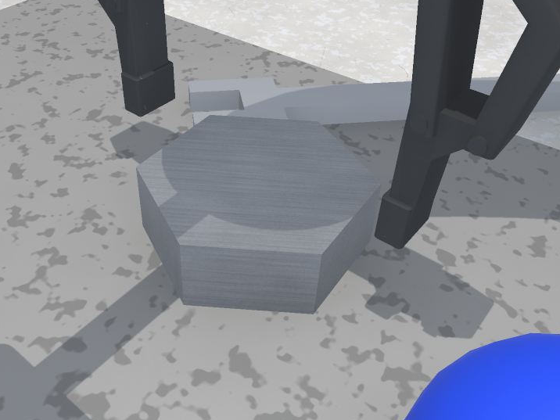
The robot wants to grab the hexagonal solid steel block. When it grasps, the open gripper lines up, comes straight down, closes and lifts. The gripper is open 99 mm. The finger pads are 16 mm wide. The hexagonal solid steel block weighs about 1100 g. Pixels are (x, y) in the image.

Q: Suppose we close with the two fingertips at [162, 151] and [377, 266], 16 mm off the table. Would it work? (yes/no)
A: yes
